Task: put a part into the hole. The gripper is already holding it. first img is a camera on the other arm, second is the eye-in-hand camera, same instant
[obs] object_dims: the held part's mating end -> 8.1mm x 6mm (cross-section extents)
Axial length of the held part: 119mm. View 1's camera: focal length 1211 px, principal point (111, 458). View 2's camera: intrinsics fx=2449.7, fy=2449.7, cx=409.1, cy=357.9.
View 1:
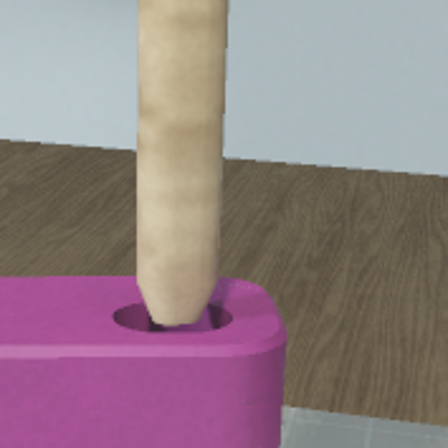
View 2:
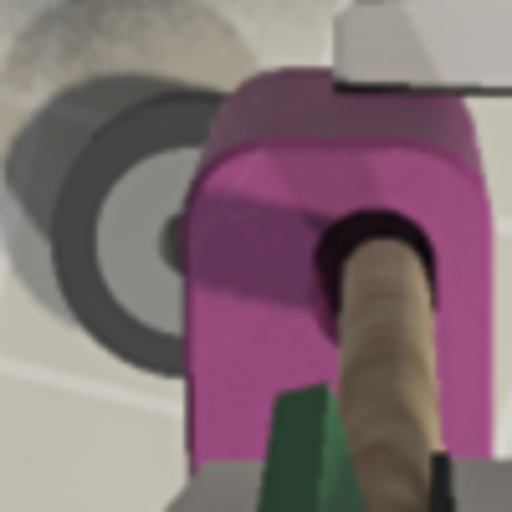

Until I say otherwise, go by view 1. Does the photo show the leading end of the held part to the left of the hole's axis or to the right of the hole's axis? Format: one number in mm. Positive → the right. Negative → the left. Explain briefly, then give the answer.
Leading end at (176, 318), hole at (172, 316)
Gap along the axis ≈ 0.2 mm
Pushed straight in, it lands at (176, 320)
Its miss has a component of 3.9 px to the right
Scale that way ≈ 10.01 px/mm
Offset = 3.9 / 10.01 = 0.4 mm
Final answer: 0.4
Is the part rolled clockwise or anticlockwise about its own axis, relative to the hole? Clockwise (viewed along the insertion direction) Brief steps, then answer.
Across its leading end, its midline runs from (153, 320) to (199, 316)
Matched to the hole, that would run from (152, 318) to (200, 318)
So it's rolled about 15° anticlockwise
Final answer: Anticlockwise
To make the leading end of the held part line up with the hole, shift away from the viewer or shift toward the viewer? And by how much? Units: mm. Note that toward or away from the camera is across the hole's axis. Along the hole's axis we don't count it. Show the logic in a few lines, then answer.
View 1: leading end at (176, 318), hole at (172, 316)
View 2: leading end at (387, 279), hole at (374, 283)
Let g be the gap along the axis, d the offset away from view 1's camera, and s the offset to the right in view 1
s ≈ 0.4 mm
In view 1 it looks -0.2 mm out along the axis: 0.95 g + 0.32 d = -0.2
In view 2 it looks 1.0 mm across the axis (right is positive): -1.0 d + 0.04 s = 1.0
Solving: g = 0.1 mm, d = -1.0 mm
Final answer: Away, 1.0 mm
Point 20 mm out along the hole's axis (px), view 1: (176, 112)
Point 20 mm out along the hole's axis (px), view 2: (373, 351)
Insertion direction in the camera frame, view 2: [-0.01, -0.27, 0.96]
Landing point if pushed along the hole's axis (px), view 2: (387, 279)
